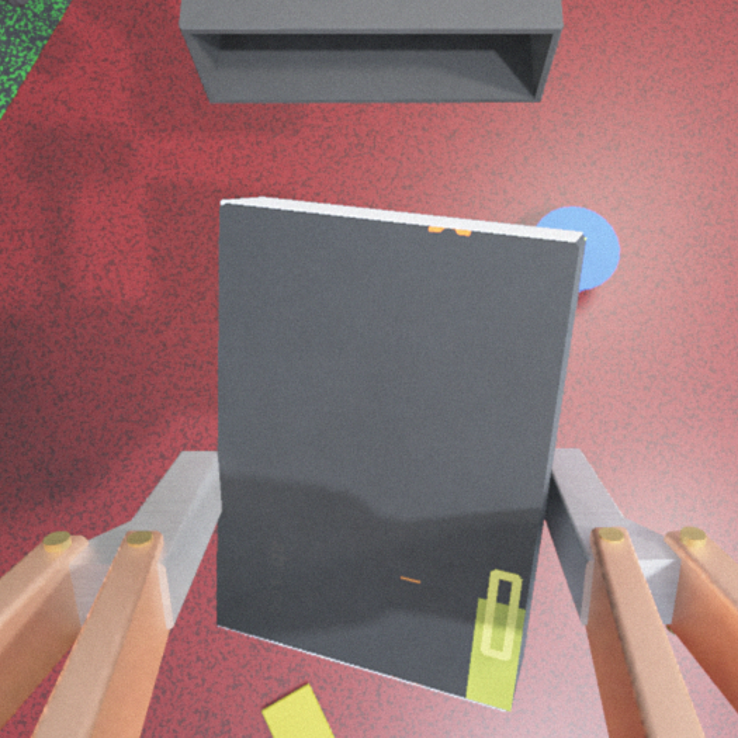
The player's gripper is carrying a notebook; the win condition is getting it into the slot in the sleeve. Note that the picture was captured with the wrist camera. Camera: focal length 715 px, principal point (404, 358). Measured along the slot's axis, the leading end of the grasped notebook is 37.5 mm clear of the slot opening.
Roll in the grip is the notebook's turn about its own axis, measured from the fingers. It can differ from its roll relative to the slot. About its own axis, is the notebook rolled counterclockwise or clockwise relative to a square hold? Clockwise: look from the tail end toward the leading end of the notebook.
counterclockwise

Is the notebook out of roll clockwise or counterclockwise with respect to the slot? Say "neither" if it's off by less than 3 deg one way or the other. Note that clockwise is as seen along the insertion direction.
counterclockwise
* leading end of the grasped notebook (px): (402, 216)

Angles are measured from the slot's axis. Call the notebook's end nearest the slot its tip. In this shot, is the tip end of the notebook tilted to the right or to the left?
It's tilted to the right.

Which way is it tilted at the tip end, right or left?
right
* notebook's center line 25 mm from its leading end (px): (393, 332)

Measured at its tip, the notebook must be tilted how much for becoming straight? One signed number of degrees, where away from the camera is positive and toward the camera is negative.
+33°

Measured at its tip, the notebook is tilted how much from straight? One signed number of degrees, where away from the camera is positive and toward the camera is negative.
-33°
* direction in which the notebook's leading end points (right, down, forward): [0.08, -0.96, -0.28]
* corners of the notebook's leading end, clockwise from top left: (223, 201), (264, 197), (584, 232), (578, 240)

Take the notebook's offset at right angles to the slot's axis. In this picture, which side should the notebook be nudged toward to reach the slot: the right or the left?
It should be nudged toward the left.
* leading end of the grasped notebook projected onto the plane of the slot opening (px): (401, 65)
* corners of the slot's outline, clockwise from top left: (189, 34), (553, 33), (534, 99), (215, 99)
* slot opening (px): (373, 68)
